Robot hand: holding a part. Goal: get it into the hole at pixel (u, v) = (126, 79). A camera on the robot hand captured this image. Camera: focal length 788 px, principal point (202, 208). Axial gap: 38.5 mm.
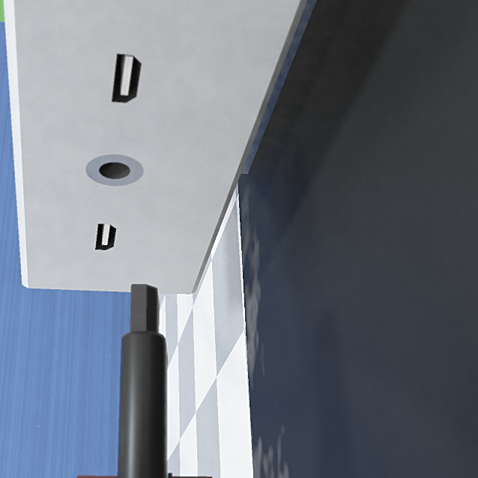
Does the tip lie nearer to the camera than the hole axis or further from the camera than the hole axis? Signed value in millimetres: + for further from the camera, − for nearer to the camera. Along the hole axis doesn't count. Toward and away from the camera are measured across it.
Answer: 13.9
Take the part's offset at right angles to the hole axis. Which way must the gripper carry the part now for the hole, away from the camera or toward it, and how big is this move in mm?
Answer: Toward the camera, 13.9 mm.
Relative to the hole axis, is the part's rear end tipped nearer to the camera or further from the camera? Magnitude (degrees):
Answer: further, 6.8 deg
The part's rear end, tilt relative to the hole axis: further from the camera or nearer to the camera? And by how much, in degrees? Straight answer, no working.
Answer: further, 6.8 deg
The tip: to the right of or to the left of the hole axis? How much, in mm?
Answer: right, 4.0 mm
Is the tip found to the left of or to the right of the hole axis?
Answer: right
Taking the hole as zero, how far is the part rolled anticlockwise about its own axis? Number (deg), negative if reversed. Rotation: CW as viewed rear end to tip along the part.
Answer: 8.9
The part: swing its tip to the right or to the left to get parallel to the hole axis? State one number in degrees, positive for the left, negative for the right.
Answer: 0.5
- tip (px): (146, 295)
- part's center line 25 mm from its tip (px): (144, 438)
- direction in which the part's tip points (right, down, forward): [-0.01, -0.92, 0.40]
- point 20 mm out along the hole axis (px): (124, 167)
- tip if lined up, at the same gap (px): (123, 260)
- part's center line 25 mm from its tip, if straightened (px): (145, 435)
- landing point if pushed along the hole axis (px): (146, 123)
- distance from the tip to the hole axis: 14.5 mm
